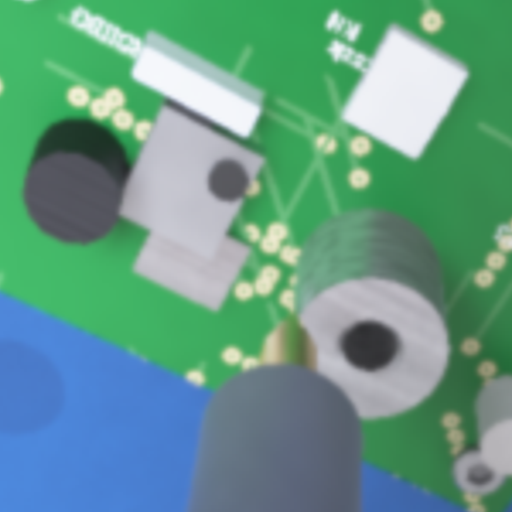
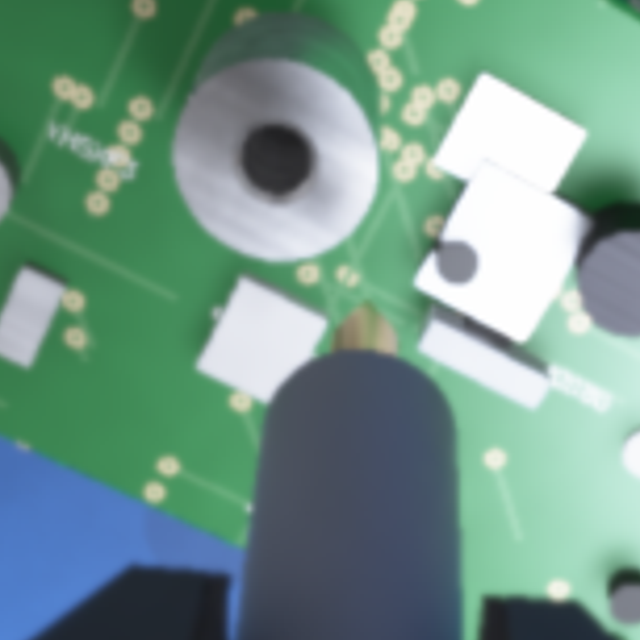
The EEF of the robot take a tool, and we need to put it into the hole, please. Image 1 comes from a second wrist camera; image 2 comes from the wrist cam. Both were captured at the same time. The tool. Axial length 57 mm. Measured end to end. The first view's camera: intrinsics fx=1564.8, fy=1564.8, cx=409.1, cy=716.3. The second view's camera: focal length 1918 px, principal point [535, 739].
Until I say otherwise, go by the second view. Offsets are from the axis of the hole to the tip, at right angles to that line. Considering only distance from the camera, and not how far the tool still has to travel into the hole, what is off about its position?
It is too far from the camera

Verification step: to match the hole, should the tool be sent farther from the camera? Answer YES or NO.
NO

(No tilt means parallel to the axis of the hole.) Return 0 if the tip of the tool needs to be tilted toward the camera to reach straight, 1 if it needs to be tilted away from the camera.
1

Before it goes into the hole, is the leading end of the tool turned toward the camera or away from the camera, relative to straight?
toward

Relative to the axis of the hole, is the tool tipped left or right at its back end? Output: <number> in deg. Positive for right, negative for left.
+2

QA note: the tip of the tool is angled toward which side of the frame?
Left

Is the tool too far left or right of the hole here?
right

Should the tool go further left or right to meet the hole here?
left
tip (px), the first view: [293, 314]
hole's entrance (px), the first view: [369, 350]
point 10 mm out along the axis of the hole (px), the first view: [370, 416]
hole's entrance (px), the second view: [275, 162]
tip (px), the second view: [367, 302]
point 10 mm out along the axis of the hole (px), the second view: [262, 213]
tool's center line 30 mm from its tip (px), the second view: [354, 546]
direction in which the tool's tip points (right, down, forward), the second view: [-0.05, -0.60, 0.80]
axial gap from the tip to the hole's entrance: 6.6 mm
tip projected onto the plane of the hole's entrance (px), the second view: [371, 266]
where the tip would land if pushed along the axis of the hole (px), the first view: [295, 273]

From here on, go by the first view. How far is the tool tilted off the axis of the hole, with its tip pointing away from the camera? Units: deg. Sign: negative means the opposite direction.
+3

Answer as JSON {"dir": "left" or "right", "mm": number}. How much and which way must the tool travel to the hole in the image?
{"dir": "right", "mm": 6.1}

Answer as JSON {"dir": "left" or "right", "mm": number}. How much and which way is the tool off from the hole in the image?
{"dir": "left", "mm": 6.1}

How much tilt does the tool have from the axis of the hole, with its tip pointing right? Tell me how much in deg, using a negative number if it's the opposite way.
+1
